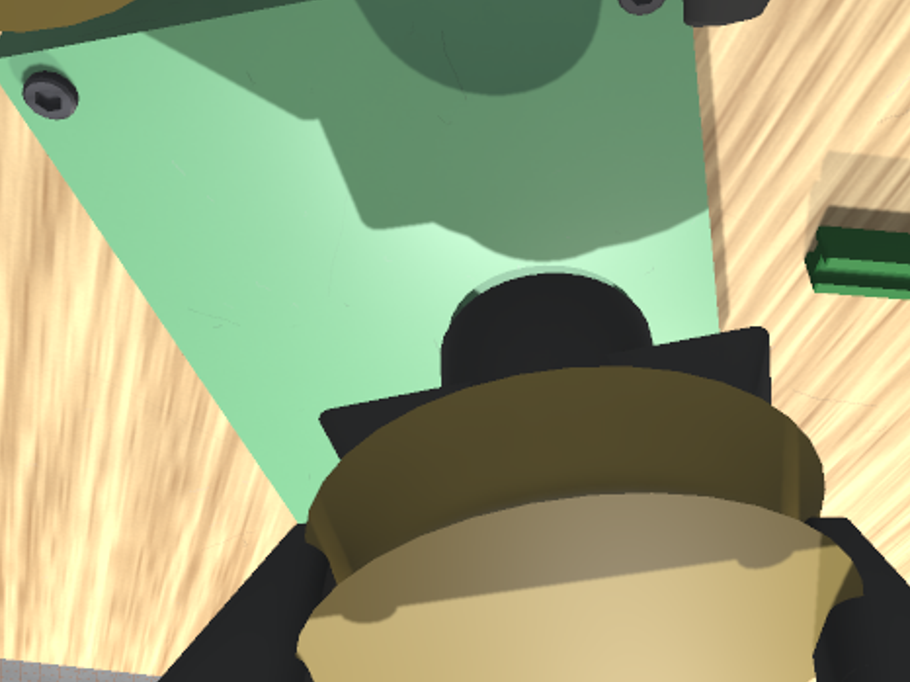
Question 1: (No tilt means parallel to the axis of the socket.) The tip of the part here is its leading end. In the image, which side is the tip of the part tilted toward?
Left
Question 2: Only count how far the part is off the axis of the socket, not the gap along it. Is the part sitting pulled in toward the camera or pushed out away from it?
Pulled in toward the camera, 18.1 mm.
